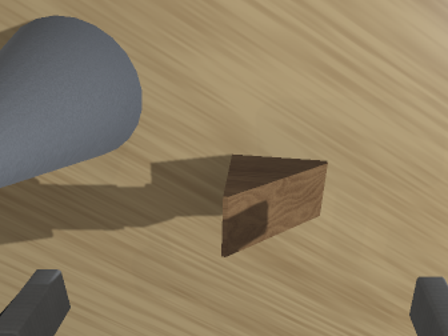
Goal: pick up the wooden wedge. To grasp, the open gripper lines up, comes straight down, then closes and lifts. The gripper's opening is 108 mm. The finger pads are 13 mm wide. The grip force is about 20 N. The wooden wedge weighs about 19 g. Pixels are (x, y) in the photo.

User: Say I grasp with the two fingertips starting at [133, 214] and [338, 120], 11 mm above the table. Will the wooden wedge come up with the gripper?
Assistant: No.
